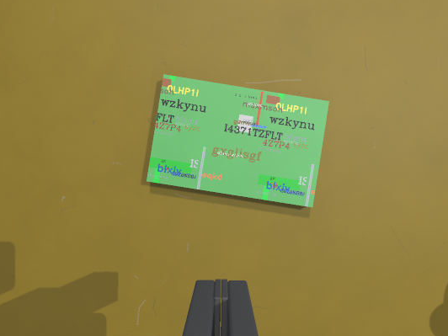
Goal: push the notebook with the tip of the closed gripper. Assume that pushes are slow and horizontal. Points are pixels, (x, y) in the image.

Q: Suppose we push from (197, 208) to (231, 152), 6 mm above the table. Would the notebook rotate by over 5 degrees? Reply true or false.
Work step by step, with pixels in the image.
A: In the image, it goes mostly up.
The center of mass is at (237, 141).
The push's line passes through the center of mass.
Pushing up, through the center of mass, slides it with almost no turn.
Answer: false
